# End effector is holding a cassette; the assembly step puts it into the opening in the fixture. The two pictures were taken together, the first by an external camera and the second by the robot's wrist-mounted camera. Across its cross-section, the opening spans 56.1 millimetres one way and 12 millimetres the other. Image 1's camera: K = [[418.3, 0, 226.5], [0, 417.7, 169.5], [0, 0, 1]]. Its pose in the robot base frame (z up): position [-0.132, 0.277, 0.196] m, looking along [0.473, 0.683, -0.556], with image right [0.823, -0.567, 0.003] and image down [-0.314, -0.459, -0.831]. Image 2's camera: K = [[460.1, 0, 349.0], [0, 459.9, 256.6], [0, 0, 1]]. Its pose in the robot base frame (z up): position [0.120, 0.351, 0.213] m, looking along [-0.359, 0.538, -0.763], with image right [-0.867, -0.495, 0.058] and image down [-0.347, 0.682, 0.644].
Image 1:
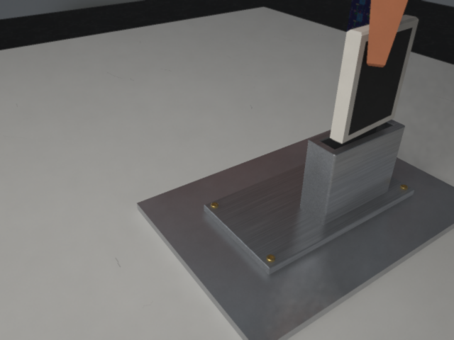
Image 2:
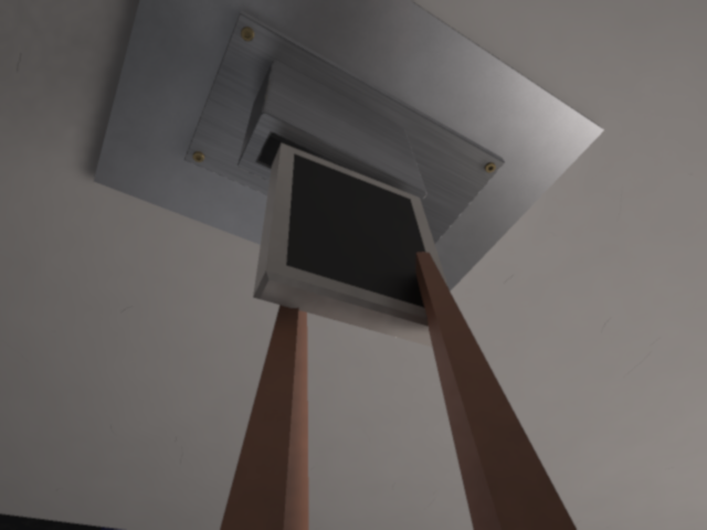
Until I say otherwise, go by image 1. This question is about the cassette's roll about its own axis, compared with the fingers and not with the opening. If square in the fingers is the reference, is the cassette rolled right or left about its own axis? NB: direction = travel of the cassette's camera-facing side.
left

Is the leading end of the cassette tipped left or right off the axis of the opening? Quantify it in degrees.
0 degrees

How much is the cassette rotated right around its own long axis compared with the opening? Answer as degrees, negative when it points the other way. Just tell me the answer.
4

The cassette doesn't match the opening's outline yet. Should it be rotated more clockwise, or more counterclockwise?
It should be rotated more clockwise.

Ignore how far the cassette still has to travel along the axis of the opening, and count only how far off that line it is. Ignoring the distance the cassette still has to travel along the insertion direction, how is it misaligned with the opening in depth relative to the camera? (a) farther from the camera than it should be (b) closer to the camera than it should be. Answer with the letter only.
b

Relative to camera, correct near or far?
Far
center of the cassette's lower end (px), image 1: (362, 129)
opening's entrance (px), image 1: (358, 132)
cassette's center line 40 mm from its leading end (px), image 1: (375, 68)
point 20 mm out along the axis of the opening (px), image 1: (363, 104)
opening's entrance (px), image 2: (335, 180)
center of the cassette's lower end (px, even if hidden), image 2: (348, 180)
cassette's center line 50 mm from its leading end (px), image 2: (358, 275)
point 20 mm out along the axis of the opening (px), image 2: (337, 211)
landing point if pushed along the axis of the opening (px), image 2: (347, 173)
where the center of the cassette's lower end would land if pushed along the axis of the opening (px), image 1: (361, 136)
